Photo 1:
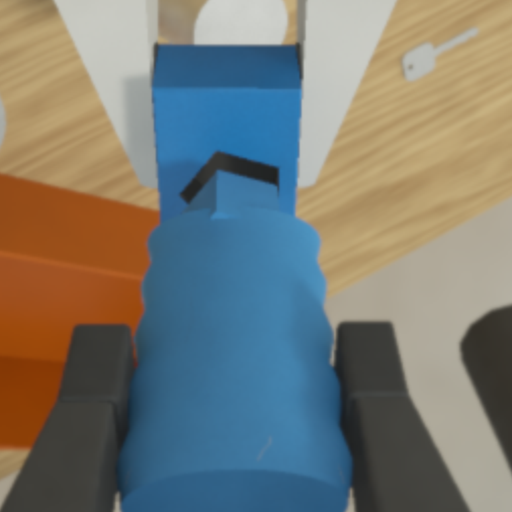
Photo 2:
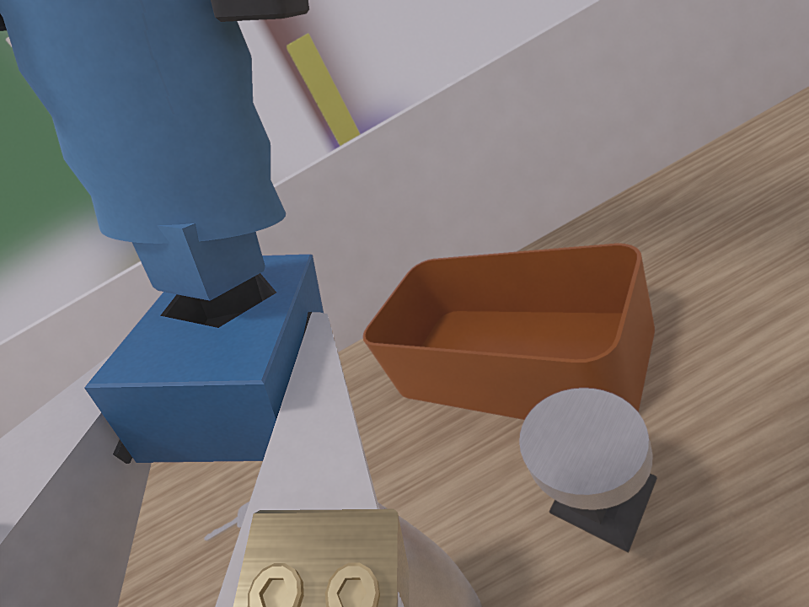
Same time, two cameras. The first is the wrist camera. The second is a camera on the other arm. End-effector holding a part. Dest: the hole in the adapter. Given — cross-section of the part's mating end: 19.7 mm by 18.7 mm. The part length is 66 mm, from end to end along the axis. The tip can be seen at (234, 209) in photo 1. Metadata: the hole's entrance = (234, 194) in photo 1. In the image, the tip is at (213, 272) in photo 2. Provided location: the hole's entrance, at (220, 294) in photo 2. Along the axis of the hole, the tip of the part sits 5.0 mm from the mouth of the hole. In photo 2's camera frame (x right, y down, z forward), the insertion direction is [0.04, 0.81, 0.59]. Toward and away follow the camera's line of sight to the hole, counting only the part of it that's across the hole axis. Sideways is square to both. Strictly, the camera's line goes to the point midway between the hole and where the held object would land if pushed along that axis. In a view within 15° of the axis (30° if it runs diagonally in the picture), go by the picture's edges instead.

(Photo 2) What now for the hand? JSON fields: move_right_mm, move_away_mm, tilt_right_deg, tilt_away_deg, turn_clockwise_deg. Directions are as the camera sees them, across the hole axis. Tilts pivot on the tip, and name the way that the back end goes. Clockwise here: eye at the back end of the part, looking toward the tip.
{"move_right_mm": 0.0, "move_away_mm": 0.0, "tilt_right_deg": 0, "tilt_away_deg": 0, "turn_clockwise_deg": 0}
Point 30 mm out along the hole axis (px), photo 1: (234, 295)
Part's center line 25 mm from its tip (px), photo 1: (234, 295)
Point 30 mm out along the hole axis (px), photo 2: (164, 137)
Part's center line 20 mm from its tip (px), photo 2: (175, 168)
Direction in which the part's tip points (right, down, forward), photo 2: [0.04, 0.81, 0.59]
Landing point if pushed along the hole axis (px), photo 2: (220, 294)
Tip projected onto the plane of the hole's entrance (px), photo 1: (234, 194)
